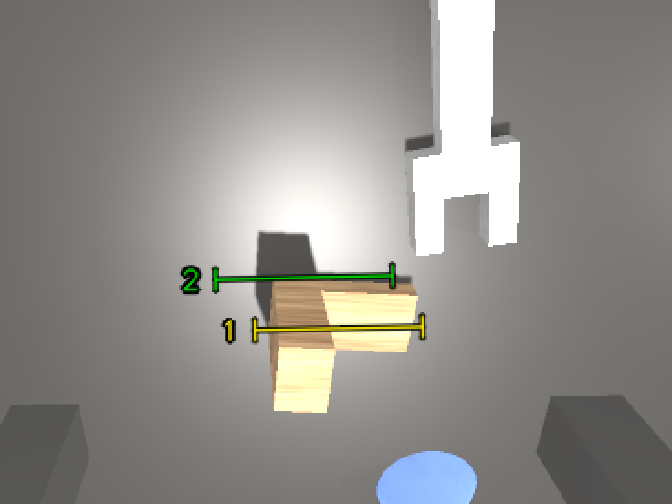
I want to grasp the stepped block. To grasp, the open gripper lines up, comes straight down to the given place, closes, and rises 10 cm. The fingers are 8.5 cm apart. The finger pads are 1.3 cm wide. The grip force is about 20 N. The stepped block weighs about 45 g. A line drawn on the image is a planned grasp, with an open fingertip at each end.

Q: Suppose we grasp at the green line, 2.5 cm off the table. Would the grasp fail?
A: Yes.
